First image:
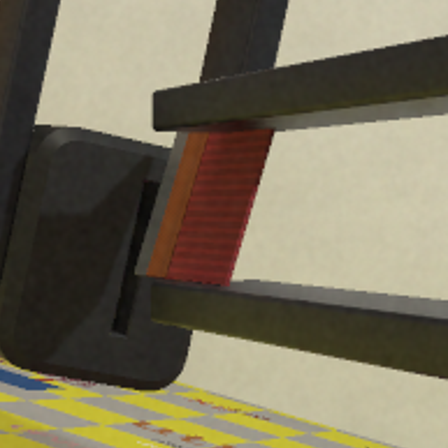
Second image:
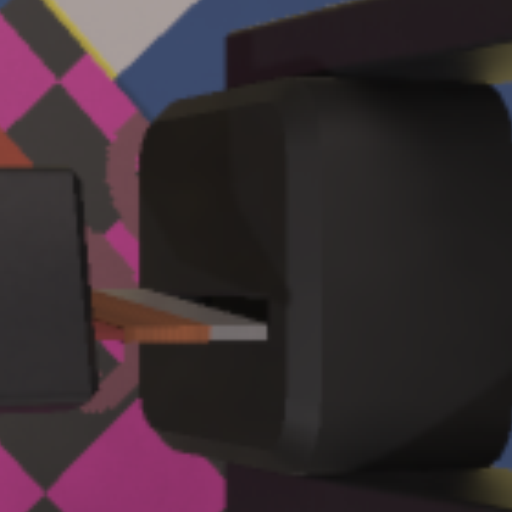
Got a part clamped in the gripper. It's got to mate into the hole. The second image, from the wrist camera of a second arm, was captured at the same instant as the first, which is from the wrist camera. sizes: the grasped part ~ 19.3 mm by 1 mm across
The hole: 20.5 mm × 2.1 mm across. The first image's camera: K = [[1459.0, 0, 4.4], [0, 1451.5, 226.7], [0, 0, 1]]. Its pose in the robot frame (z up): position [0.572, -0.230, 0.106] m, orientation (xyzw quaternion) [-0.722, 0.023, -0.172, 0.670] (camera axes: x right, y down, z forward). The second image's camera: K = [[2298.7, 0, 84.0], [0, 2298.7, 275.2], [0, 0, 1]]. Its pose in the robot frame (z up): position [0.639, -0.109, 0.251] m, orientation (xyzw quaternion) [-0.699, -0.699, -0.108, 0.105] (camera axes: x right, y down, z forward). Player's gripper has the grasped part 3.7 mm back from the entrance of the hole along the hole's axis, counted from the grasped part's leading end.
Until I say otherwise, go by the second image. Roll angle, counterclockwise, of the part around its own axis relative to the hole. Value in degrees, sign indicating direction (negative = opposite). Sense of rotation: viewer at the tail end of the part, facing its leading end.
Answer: -6
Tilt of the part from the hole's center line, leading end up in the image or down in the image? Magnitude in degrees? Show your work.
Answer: Leading end at [202, 312]
10 mm back along its center line: [65, 315]
If it were straight, that would be at [61, 313]
The difference has a component of 1.7 px down in the image
At about 15.08 px/mm, that's 1.7 / 15.08 = 0.1 mm
Its tail end leans asin(0.1 / 10) = 1° that way, so its leading end points up in the image
=> Up, 1°
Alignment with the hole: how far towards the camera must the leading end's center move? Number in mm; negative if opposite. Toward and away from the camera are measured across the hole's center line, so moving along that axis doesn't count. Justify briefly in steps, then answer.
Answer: The second image: leading end at [202, 312], hole at [211, 311]
The first image: leading end at [158, 203], hole at [136, 258]
Let g be the gap along the axis, d the offset away from the second image's camera, and s the offset downward in the second image
s ≈ 0.1 mm
In the second image it looks 0.6 mm out along the axis: 0.93 g + 0.36 d = 0.6
In the first image it looks -7.7 mm across the axis (down is positive): 0.99 d - 0.11 s = -7.7
Solving: g = 3.7 mm, d = -7.8 mm
=> -7.8
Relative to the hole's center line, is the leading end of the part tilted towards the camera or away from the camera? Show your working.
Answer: If it were straight, the part would be seen about 69° from end-on
It's seen about 65° from end-on
Its tail end leans 69 - 65 = 4° towards the camera, so its leading end points away from the camera
=> Away
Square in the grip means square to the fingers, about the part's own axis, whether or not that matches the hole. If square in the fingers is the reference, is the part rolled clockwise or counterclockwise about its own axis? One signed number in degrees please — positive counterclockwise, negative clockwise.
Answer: -18
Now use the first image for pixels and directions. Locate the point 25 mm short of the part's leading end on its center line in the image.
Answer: [246, 203]
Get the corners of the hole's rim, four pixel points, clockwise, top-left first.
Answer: [145, 181], [160, 184], [126, 336], [111, 333]
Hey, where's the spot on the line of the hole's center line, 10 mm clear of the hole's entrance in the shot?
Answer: [164, 267]
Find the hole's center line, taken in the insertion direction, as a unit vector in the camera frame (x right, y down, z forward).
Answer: [-0.27, -0.09, 0.96]
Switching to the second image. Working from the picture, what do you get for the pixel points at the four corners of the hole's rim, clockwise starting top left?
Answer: [162, 295], [266, 297], [266, 329], [162, 323]
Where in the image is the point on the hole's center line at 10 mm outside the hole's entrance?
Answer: [78, 311]
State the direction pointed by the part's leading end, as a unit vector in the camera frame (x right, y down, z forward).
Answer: [0.92, -0.01, 0.38]
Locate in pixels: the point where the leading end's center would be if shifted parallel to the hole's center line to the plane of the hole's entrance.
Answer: [252, 312]
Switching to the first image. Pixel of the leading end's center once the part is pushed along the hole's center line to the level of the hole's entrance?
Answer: [148, 201]
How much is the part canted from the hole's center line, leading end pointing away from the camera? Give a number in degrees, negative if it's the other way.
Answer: 0
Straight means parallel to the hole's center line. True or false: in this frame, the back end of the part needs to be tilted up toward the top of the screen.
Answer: False
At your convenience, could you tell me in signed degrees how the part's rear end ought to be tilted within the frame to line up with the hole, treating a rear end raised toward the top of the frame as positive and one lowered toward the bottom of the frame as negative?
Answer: -4°
